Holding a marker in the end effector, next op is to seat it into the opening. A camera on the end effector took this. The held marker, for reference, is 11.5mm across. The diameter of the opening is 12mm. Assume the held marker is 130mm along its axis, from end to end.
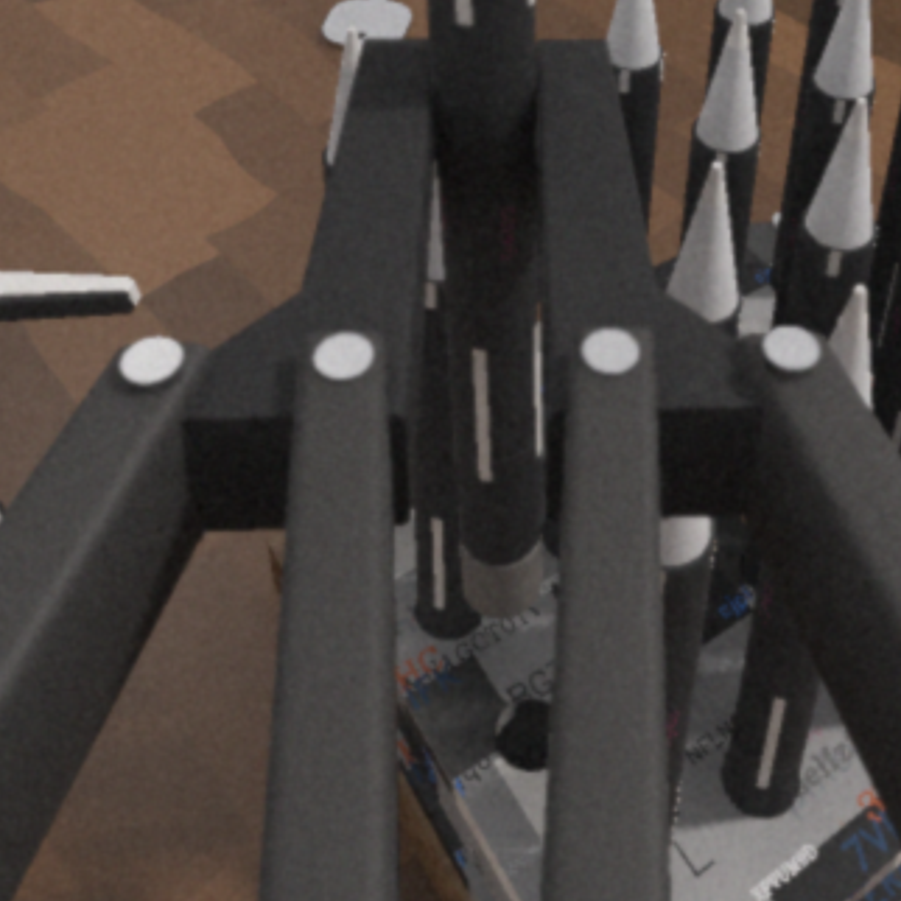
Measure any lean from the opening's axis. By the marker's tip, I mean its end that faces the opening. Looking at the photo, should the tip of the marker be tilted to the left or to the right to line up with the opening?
To the left.
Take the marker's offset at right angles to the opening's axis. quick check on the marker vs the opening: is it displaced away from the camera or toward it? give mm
toward the camera, 1.0 mm
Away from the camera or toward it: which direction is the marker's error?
Toward the camera.
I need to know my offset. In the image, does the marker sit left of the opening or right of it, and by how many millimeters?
Left of it, 4.9 mm
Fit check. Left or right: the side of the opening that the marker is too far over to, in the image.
Left
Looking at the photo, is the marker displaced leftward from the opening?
Yes
